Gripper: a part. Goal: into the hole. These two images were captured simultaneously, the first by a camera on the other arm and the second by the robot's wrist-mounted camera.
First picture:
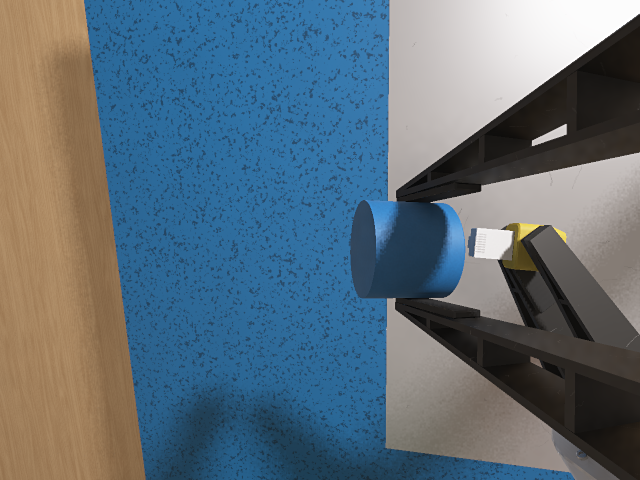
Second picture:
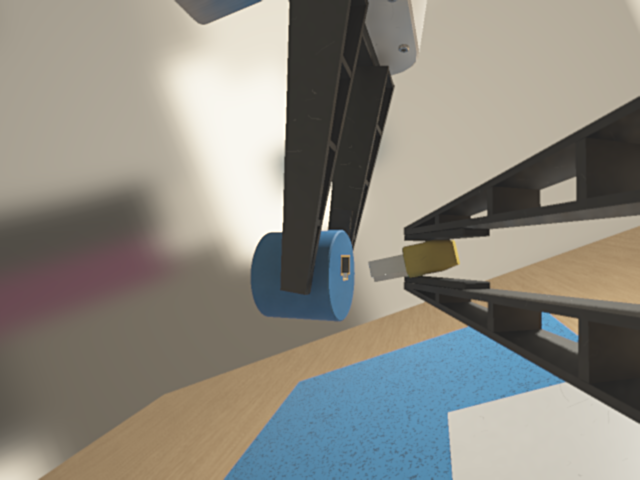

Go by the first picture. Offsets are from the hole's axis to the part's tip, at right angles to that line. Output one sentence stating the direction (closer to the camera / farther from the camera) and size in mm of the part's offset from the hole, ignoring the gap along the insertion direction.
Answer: The part is 1.6 mm farther from the camera.
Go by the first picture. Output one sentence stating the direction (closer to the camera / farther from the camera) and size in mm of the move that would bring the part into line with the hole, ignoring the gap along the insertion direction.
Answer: Move it 1.6 mm closer to the camera.
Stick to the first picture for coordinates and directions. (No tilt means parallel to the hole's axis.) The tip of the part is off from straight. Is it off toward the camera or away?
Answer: away
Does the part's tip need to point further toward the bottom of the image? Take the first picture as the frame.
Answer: Yes
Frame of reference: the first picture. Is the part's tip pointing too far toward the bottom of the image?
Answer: No
